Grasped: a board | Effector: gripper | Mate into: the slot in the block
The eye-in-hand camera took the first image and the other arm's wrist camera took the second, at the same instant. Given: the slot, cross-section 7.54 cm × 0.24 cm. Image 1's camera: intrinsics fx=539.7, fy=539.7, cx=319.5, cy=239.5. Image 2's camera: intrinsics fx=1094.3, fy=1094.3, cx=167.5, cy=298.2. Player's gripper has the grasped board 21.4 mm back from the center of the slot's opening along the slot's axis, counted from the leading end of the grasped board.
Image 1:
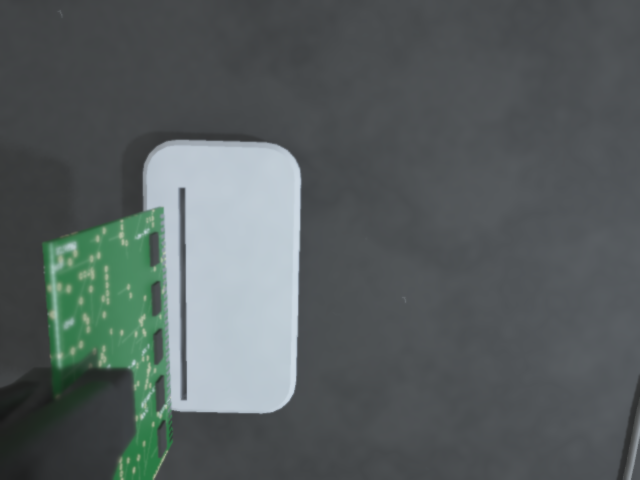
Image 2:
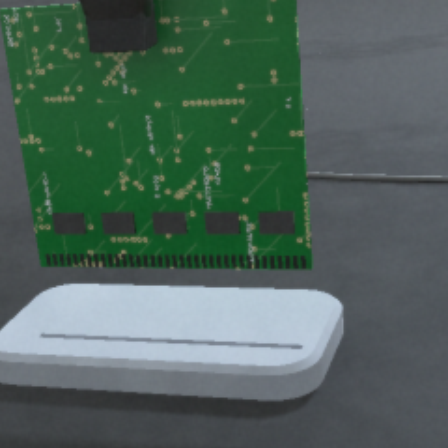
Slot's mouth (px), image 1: x=182, y=297
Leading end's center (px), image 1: x=166, y=328
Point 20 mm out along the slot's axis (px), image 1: x=166, y=313
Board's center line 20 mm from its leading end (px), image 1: x=145, y=351
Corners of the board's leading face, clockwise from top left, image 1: x=158, y=211, x=164, y=211, x=172, y=436, x=167, y=436
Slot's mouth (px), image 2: x=165, y=340
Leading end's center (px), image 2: x=171, y=267
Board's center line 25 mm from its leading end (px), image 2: x=161, y=176
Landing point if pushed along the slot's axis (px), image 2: x=180, y=341
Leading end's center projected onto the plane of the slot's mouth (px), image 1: x=183, y=308

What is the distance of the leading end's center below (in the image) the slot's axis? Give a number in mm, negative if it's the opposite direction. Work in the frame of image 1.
4.1

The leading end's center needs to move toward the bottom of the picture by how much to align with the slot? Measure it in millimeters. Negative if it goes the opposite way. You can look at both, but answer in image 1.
-4.1

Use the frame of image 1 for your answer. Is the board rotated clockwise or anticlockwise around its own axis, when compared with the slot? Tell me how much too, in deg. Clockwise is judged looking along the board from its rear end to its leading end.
1.3° anticlockwise

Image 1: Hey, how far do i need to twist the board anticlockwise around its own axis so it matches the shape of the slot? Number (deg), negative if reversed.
-1.3
